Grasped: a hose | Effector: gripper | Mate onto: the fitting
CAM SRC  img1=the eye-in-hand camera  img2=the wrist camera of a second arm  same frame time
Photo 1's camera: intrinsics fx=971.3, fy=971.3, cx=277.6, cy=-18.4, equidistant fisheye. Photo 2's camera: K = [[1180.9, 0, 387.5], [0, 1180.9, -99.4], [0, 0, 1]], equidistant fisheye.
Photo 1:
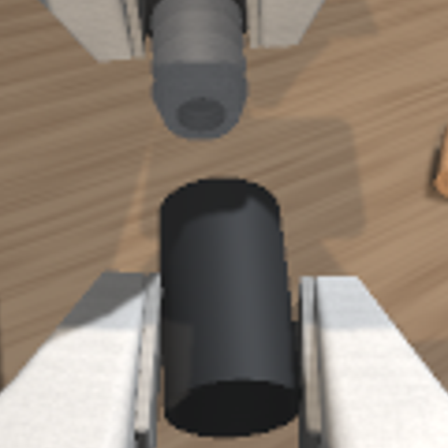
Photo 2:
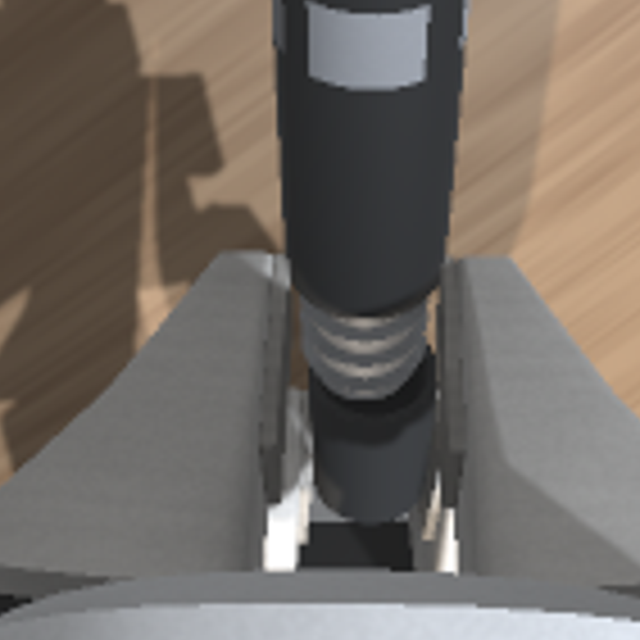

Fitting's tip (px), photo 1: (201, 115)
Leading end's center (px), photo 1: (218, 213)
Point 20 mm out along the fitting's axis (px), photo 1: (207, 214)
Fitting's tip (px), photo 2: (363, 361)
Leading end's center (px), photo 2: (373, 367)
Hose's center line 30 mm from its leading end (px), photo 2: (370, 462)
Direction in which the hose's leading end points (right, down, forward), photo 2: [0.03, -0.83, -0.56]
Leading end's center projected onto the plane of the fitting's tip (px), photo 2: (374, 313)
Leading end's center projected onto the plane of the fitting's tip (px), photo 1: (214, 146)

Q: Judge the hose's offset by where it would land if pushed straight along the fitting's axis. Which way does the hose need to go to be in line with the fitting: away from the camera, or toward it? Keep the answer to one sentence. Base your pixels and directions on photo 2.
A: It needs to go toward the camera.
